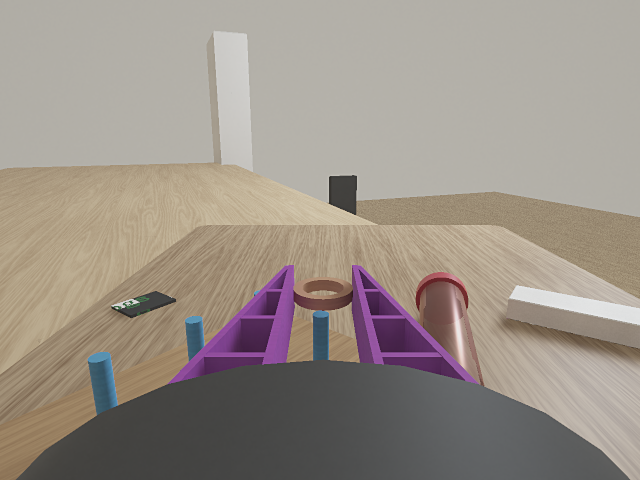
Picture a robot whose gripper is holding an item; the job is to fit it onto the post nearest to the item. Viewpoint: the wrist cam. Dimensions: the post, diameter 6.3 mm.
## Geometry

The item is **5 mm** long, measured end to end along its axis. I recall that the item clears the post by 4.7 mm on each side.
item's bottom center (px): (323, 298)
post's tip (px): (320, 314)
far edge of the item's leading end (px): (323, 287)
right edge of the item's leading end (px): (352, 298)
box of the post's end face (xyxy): [312, 310, 329, 317]
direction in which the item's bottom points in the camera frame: [0.00, 0.97, 0.25]
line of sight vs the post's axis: 65°
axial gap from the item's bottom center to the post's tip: 7.0 mm
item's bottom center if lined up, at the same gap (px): (320, 297)
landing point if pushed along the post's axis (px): (323, 315)
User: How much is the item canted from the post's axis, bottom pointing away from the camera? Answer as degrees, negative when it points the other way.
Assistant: 0
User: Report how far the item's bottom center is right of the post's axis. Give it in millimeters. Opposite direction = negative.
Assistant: 0.9
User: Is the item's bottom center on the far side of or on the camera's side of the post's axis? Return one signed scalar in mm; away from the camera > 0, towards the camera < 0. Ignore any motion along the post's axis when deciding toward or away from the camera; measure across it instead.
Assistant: -1.3
